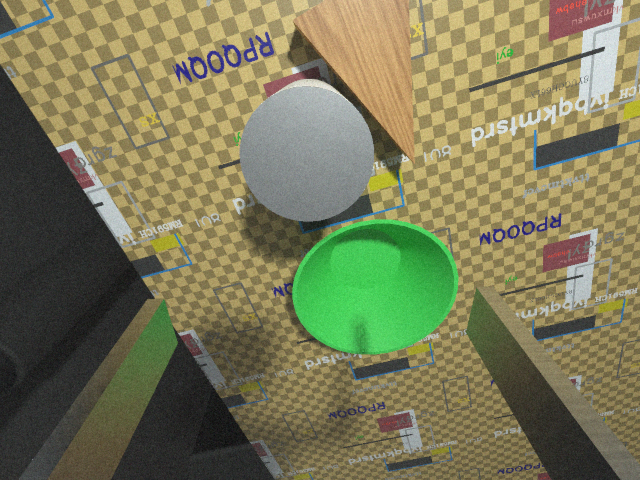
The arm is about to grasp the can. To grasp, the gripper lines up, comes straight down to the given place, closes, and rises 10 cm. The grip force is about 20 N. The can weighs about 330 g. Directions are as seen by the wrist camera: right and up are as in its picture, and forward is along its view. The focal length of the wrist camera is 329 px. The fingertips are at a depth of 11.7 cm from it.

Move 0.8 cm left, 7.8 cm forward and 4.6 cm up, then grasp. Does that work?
No

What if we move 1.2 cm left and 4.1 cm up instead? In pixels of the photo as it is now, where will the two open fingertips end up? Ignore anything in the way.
[138, 203] and [435, 192]

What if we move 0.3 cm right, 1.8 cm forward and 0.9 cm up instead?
[198, 286] and [455, 276]

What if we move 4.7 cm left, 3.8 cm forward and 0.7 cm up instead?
[108, 284] and [333, 276]

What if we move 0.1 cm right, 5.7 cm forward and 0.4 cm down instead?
[222, 301] and [421, 294]

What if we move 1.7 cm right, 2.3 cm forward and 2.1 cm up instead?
[236, 256] and [484, 247]

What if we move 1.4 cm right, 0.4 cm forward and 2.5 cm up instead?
[217, 248] and [503, 238]

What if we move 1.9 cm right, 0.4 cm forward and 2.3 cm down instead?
[230, 378] and [515, 367]

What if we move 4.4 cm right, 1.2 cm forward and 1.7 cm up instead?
[300, 268] and [569, 258]
